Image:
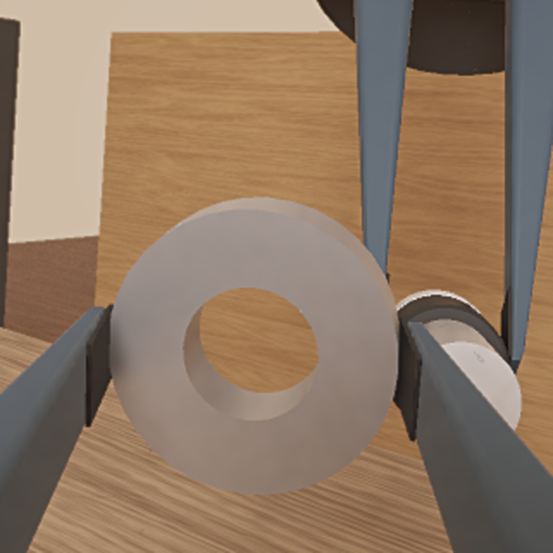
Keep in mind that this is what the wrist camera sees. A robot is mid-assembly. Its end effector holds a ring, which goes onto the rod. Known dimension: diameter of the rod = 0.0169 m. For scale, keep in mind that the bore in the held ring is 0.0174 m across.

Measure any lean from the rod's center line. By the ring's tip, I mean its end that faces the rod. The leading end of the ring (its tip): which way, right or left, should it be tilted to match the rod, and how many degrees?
Left, 2.9°
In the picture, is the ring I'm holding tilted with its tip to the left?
No
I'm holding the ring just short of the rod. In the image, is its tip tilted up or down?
Up
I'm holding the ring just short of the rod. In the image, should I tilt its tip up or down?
Down
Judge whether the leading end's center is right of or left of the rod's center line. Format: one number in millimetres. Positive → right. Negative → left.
-28
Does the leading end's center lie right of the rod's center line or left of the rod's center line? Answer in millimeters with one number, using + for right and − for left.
-28
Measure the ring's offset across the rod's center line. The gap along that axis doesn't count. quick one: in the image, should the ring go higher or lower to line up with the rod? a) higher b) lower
b
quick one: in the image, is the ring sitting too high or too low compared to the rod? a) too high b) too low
a
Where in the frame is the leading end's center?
x=261, y=331
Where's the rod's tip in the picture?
x=462, y=400
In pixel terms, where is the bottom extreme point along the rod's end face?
x=463, y=460
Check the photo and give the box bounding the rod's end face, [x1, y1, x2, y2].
[404, 342, 521, 460]
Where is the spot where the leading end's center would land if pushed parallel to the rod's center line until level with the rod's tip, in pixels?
x=270, y=321
